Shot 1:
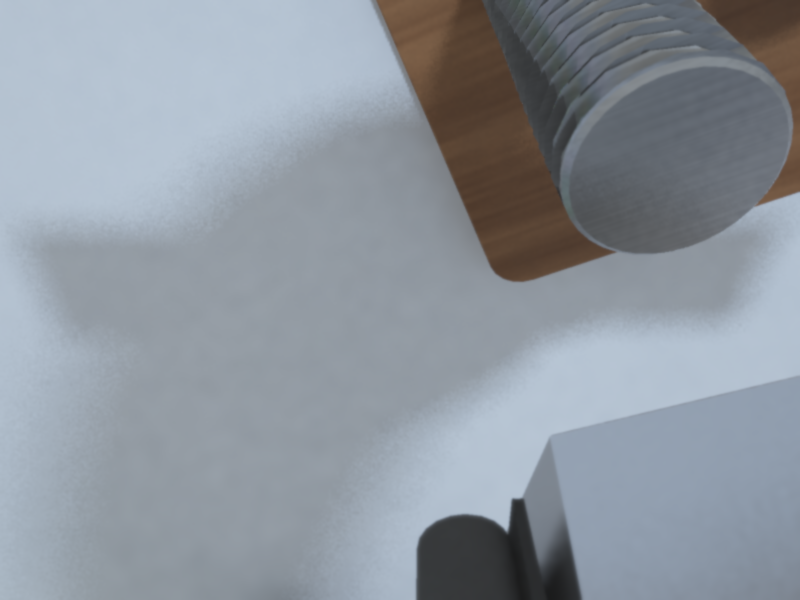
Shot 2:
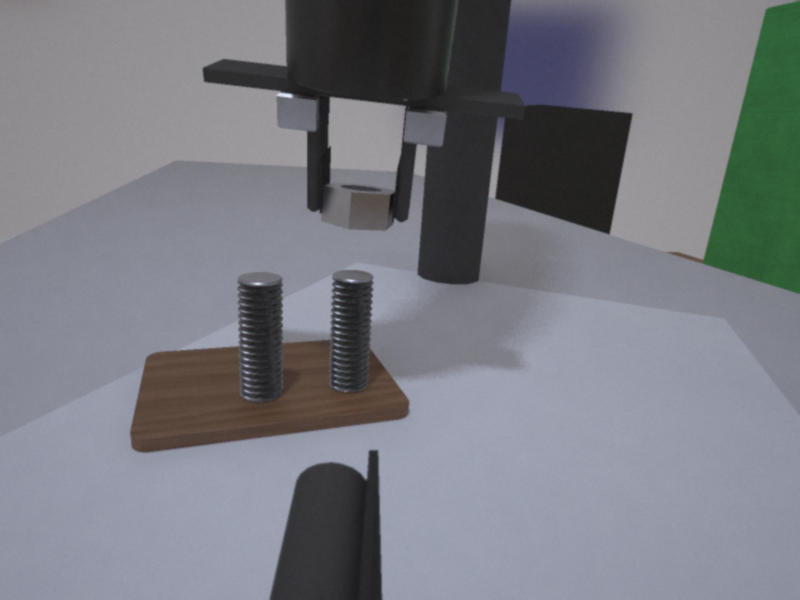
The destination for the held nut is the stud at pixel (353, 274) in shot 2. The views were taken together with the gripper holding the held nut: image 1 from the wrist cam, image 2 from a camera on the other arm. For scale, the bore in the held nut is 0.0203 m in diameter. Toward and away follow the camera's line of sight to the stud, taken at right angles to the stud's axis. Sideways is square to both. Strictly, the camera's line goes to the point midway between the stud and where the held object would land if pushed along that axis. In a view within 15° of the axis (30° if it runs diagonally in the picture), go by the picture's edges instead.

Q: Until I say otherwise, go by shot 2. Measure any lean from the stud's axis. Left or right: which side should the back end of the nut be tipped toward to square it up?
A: Left
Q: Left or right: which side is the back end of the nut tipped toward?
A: Right
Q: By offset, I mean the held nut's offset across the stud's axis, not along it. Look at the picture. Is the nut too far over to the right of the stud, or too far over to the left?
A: right
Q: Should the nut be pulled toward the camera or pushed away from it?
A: pulled
